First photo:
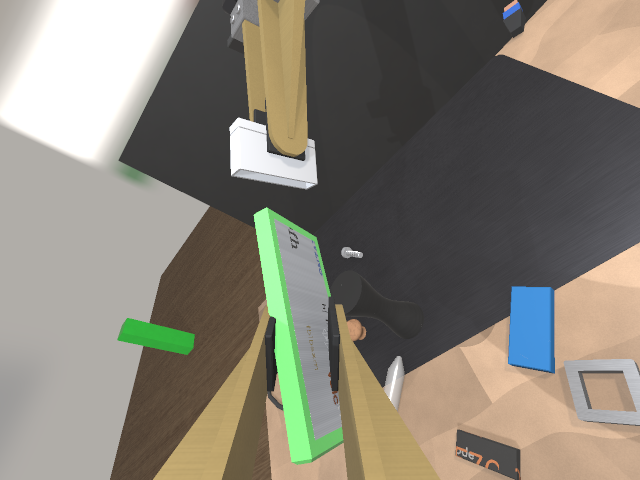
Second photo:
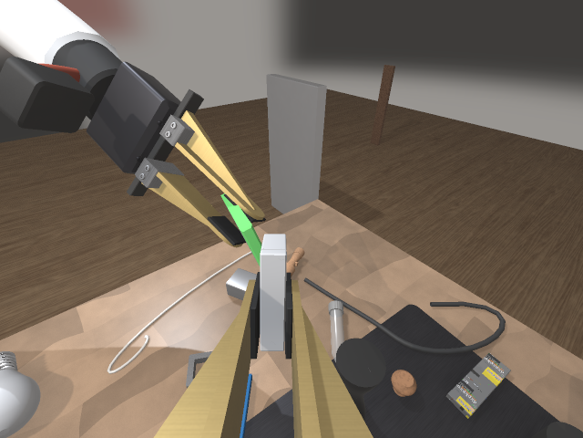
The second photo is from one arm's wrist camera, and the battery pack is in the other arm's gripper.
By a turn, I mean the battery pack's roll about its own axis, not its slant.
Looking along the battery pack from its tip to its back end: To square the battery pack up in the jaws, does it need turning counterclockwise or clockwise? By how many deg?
31° counterclockwise

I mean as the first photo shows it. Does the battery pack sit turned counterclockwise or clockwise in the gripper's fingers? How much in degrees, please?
31° counterclockwise
